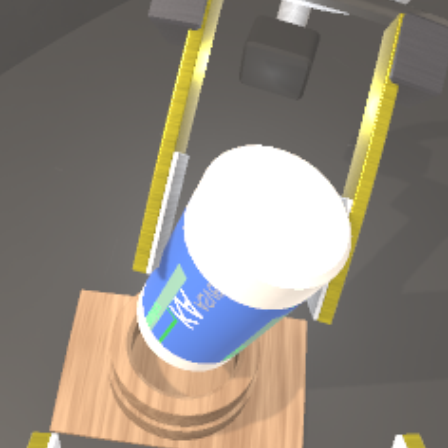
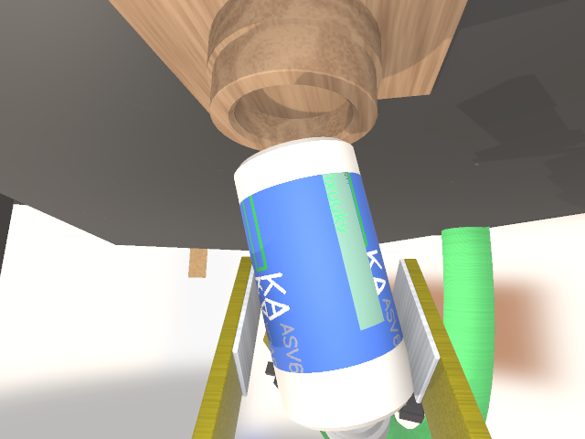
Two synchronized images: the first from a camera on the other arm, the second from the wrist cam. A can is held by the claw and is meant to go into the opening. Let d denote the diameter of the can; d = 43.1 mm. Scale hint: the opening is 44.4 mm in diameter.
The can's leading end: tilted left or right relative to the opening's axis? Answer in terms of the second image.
Left
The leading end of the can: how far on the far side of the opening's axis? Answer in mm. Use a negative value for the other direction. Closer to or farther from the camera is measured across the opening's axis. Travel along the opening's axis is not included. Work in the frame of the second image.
-3.1
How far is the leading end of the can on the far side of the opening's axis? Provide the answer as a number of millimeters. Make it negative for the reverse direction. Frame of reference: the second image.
-3.1
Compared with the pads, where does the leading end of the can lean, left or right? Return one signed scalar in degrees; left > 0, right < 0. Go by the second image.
13.7
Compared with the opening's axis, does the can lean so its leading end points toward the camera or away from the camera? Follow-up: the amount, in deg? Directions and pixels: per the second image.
3.2° toward
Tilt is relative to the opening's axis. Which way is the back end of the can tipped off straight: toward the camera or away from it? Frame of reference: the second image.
The back end is tipped away from the camera.
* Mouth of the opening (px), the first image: [185, 343]
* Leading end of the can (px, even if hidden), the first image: [191, 317]
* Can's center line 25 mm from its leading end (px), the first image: [212, 292]
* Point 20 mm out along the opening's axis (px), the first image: [189, 319]
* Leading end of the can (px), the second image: [292, 161]
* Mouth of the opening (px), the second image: [293, 123]
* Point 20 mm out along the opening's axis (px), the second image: [292, 174]
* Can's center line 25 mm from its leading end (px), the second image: [308, 229]
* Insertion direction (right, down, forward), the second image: [0.02, -0.98, 0.18]
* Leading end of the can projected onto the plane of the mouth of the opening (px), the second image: [293, 119]
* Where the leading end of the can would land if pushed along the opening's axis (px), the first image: [188, 336]
